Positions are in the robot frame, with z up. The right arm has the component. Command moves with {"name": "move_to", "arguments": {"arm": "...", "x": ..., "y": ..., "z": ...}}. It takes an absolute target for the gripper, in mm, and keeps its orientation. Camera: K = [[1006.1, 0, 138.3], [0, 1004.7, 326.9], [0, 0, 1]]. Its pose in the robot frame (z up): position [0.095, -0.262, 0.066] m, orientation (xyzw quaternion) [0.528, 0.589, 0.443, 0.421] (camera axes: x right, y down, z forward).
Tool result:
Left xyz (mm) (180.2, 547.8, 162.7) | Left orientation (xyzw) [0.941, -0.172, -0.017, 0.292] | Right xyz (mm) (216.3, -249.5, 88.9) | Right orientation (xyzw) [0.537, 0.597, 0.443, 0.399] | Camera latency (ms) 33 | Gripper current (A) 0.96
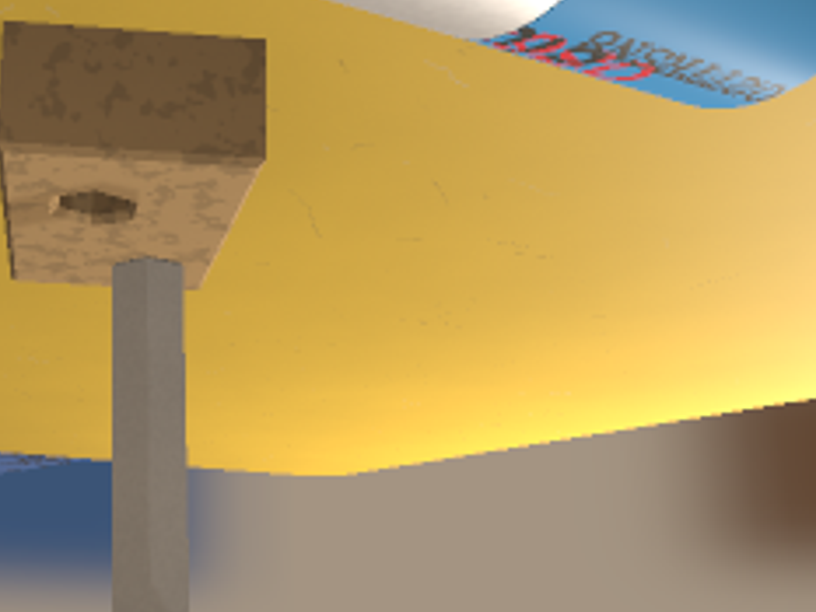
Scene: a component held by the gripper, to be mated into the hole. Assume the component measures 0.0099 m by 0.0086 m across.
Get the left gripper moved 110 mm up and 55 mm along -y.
{"name": "move_to", "arguments": {"arm": "left", "x": 180.2, "y": 492.8, "z": 272.7}}
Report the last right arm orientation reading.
[0.537, 0.597, 0.443, 0.399]
